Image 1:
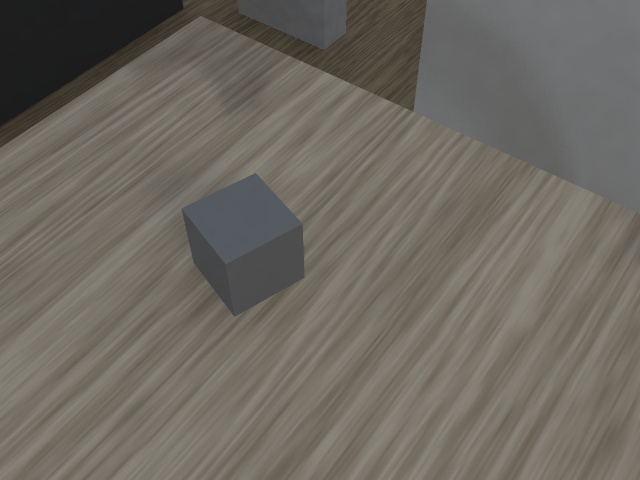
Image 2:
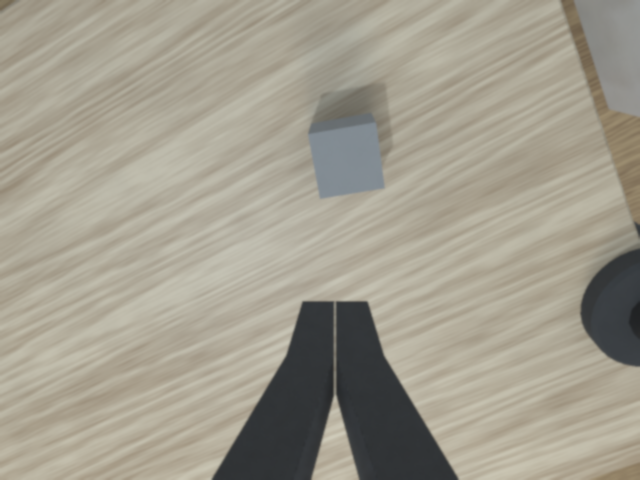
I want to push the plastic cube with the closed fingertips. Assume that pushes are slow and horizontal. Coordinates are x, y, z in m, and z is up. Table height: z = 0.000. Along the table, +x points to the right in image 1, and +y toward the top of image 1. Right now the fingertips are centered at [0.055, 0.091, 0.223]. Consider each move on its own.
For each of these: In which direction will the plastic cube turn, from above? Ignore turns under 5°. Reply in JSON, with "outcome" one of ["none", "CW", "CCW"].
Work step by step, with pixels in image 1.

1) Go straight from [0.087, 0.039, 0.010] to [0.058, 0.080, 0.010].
Center of mass: [245, 244]
Path: [295, 352] to [237, 278]
Looking along the push, its line passes 0.010 m left of the center of mass.
Pushing on the left turns it clockwise.
Answer: {"outcome": "CW"}

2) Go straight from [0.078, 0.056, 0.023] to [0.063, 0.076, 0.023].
Center of mass: [245, 244]
Path: [274, 304] to [244, 267]
Looking along the push, its line passes 0.009 m left of the center of mass.
Pushing on the left turns it clockwise.
Answer: {"outcome": "CW"}

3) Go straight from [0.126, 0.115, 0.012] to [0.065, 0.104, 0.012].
Center of mass: [245, 244]
Path: [378, 219] to [254, 236]
Looking along the push, its line passes 0.010 m right of the center of mass.
Pushing on the right turns it counterclockwise.
Answer: {"outcome": "CCW"}

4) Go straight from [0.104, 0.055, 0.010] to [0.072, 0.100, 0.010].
Center of mass: [245, 244]
Path: [334, 322] to [268, 245]
Looking along the push, its line passes 0.013 m right of the center of mass.
Pushing on the right turns it counterclockwise.
Answer: {"outcome": "CCW"}

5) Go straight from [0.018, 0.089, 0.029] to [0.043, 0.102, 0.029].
Center of mass: [245, 244]
Path: [146, 236] to [205, 216]
Looking along the push, its line passes 0.016 m left of the center of mass.
Pushing on the left turns it clockwise.
Answer: {"outcome": "CW"}
